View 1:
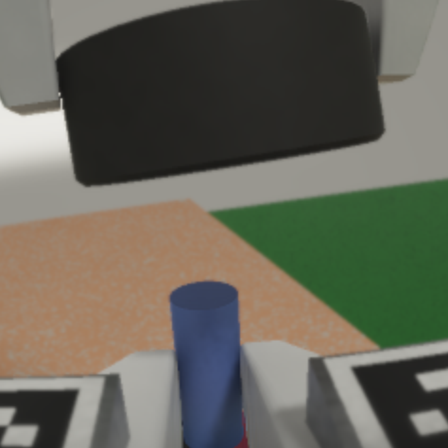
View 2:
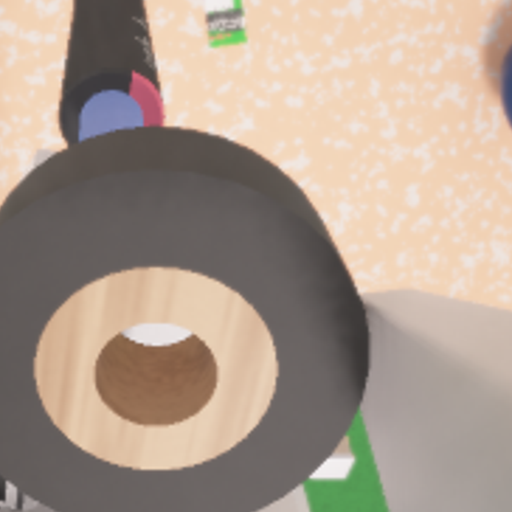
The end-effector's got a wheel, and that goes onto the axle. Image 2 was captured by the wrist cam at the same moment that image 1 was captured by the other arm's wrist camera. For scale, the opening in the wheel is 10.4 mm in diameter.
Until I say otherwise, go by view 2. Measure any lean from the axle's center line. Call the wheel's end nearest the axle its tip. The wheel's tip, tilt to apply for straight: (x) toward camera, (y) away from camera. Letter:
x
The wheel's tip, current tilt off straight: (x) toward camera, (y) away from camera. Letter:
y
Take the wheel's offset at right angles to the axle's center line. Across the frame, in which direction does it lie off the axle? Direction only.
right
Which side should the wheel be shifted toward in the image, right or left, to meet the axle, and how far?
Left, 4.0 mm
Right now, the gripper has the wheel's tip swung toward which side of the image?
Right
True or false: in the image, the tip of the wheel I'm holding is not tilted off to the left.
True
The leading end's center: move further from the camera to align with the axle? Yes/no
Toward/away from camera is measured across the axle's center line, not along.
No
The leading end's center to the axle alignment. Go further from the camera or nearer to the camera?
Nearer
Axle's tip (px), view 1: (203, 294)
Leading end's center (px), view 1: (230, 159)
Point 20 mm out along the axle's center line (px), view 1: (191, 140)
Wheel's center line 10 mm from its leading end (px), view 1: (216, 75)
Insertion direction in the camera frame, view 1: [0.08, 0.95, 0.30]
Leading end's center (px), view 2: (156, 300)
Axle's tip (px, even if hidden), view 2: (113, 197)
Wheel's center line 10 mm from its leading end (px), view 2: (156, 351)
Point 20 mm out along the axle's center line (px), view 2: (115, 297)
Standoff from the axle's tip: 17.7 mm
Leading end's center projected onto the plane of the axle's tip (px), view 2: (148, 213)
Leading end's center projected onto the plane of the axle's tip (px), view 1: (238, 297)
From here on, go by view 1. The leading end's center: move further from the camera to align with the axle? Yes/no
Yes
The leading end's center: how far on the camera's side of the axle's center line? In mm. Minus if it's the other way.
1.3
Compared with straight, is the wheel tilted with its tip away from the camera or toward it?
It's tilted with its tip toward the camera.
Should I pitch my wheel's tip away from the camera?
Yes.
